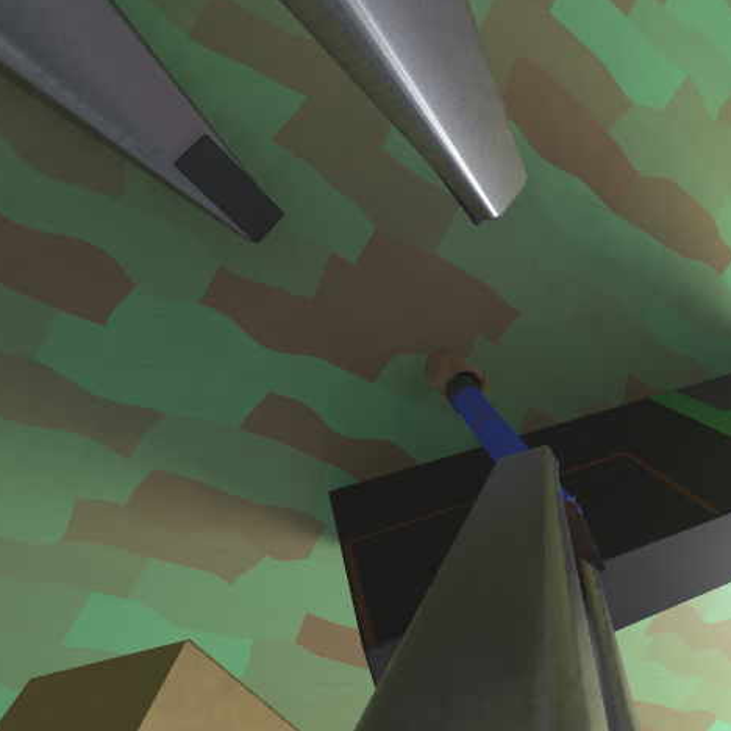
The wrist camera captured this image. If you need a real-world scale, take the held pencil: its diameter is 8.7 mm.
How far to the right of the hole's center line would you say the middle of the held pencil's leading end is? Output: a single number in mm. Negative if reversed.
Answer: -4

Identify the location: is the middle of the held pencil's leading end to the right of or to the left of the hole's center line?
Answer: left

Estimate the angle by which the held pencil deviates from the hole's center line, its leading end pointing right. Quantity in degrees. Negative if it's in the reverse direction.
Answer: 0

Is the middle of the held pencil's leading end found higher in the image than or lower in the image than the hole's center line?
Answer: higher

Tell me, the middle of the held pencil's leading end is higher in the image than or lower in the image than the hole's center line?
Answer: higher

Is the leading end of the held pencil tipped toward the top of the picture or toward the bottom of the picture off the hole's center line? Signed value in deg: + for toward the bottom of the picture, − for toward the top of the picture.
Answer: -6
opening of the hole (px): (467, 387)
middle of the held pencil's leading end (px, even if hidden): (459, 390)
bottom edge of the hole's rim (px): (467, 402)
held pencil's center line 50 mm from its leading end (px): (522, 469)
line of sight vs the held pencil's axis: 25°
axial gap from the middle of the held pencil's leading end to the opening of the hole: 7 mm
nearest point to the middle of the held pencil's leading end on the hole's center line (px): (473, 392)
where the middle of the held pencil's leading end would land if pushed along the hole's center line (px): (453, 384)
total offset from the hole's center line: 4 mm
